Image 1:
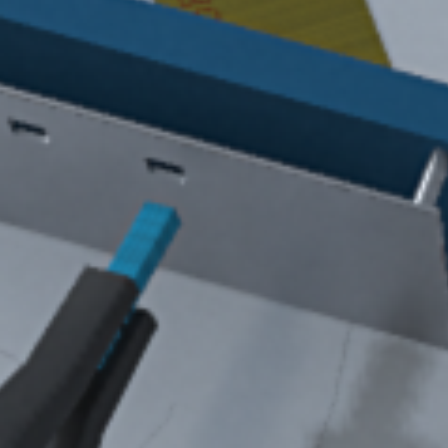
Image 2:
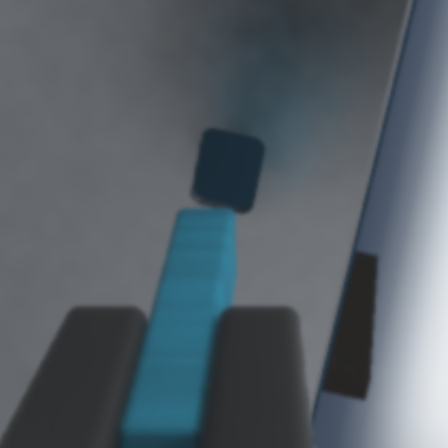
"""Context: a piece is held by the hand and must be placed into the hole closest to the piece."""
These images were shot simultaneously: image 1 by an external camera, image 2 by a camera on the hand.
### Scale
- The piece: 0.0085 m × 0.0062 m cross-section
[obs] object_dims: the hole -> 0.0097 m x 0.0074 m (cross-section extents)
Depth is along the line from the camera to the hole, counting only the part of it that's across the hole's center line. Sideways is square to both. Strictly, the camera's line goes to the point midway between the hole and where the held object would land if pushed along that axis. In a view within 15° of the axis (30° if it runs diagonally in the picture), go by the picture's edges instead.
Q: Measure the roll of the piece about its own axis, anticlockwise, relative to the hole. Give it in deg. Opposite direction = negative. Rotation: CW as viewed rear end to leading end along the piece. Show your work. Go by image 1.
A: Across its leading end, its midline runs from (148, 207) to (179, 215)
Matched to the hole, that would run from (148, 205) to (180, 217)
So it's rolled about 12° anticlockwise
=> 12

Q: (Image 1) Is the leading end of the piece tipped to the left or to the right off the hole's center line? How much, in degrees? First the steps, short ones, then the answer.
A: Leading end at (164, 211)
10 mm back along its center line: (145, 244)
If it were straight, that would be at (148, 246)
The difference has a component of 4.0 px to the left
At about 4.33 px/mm, that's 4.0 / 4.33 = 0.9 mm
Its rear end leans asin(0.9 / 10) = 5° that way, so its leading end points to the right
=> 5° right

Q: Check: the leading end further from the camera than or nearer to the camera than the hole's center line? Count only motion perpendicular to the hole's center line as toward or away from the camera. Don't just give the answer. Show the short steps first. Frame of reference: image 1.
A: Image 1: leading end at (164, 211), hole at (165, 170)
Image 2: leading end at (207, 244), hole at (227, 171)
Let g be the gap along the axis, d the offset away from image 1's camera, and s the offset to the right in image 1
s ≈ 3.5 mm
In image 1 it looks 9.1 mm out along the axis: 0.9 g + 0.43 d = 9.1
In image 2 it looks 0.7 mm across the axis (right is positive): -0.98 d - 0.19 s = 0.7
Solving: g = 10.8 mm, d = -1.4 mm
=> nearer

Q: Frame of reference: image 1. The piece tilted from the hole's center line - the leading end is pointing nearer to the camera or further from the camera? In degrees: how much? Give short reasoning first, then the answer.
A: If it were straight, the piece would be seen about 66° from end-on
It's seen about 63° from end-on
Its rear end leans 66 - 63 = 3° nearer to the camera, so its leading end points further from the camera
=> 3° further

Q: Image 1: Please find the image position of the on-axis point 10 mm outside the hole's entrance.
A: (150, 205)

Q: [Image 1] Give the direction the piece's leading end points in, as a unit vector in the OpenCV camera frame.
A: [0.36, -0.83, 0.42]

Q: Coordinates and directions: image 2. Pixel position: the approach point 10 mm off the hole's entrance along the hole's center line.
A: (212, 209)

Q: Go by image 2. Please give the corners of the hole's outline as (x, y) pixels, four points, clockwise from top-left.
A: (202, 125), (267, 140), (251, 216), (188, 202)

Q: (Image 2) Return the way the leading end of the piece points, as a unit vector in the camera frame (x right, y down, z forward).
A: [0.00, -0.33, 0.94]

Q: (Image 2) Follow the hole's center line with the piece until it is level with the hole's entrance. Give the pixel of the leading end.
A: (222, 201)

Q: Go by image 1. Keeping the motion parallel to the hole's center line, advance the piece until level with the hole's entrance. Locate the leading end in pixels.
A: (180, 173)

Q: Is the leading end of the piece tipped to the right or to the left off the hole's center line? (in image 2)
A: left

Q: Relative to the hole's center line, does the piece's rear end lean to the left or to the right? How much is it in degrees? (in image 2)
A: 4° right

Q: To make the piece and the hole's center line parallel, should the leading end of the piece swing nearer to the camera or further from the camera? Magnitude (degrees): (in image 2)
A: 5° nearer

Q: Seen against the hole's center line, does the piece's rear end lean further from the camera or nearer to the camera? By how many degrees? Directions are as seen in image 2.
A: 5° nearer
